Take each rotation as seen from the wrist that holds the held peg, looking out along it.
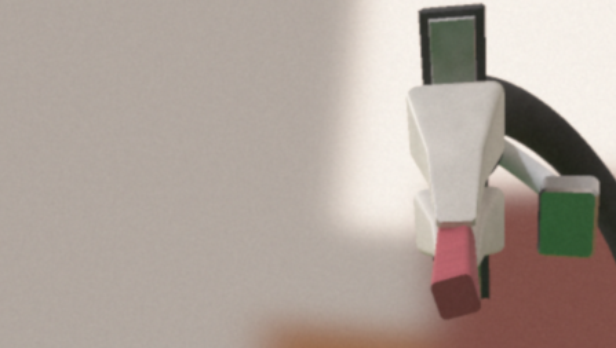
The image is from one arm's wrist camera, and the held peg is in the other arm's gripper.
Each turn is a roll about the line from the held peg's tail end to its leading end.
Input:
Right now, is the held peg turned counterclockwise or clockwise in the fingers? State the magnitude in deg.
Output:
16° clockwise
